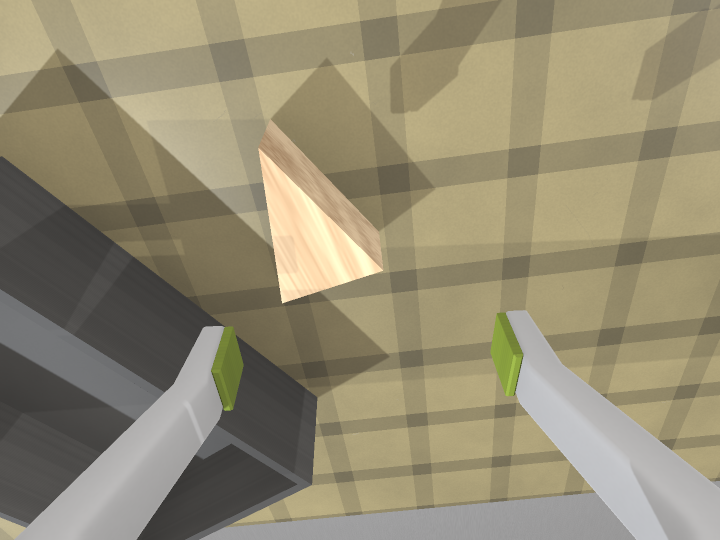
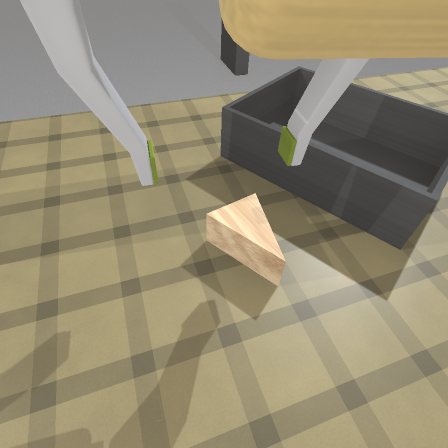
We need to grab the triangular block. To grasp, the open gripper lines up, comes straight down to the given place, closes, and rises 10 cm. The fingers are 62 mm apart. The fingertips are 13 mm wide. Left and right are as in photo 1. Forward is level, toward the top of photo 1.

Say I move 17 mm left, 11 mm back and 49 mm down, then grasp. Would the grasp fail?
No
